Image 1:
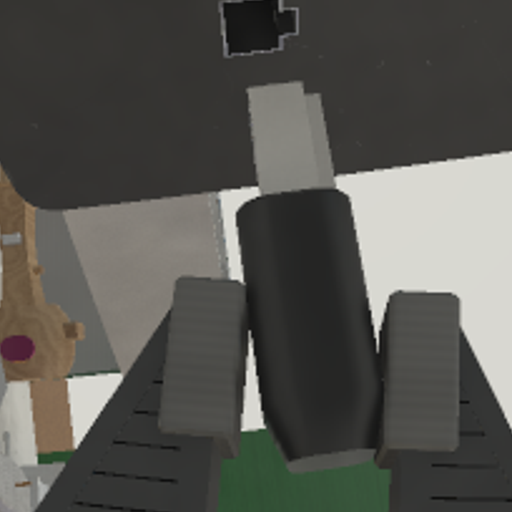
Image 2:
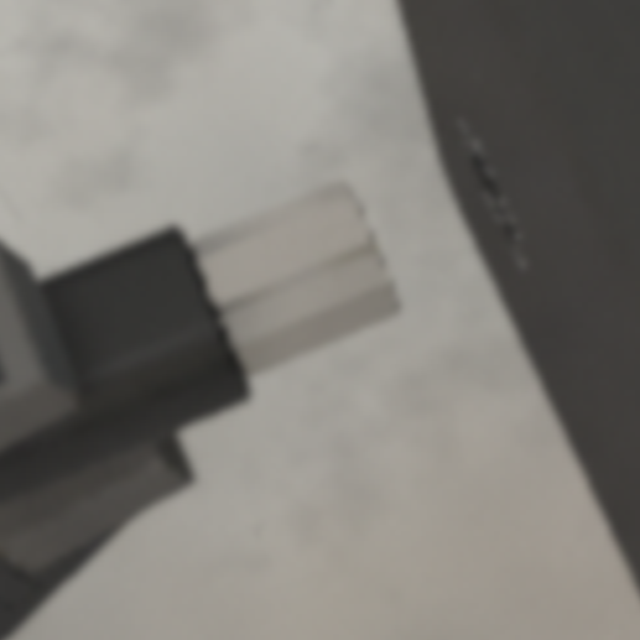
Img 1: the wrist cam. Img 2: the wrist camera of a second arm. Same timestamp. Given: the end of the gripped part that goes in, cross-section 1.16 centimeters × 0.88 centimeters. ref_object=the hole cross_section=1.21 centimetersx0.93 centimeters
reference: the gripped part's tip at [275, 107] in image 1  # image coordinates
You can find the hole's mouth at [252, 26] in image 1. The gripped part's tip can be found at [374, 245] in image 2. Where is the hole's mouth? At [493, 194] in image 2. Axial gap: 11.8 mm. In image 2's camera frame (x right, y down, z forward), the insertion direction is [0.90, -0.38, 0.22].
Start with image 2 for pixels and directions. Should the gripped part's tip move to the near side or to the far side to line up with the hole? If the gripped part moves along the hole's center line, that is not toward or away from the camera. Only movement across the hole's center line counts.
Far side
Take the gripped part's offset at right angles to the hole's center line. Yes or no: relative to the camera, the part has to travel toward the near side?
No
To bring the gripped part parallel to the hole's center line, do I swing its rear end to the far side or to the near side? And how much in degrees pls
0°
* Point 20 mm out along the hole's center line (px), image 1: [272, 163]
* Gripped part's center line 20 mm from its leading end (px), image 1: [298, 256]
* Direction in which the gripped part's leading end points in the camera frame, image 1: [-0.15, -0.86, 0.49]
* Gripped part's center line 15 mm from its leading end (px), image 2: [217, 310]
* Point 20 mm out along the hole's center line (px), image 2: [288, 279]
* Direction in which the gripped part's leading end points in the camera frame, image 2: [0.90, -0.38, 0.22]
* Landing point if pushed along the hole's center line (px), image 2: [495, 195]
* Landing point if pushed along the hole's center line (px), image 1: [263, 29]
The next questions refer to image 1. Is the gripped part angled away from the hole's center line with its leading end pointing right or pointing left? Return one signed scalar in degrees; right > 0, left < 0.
0
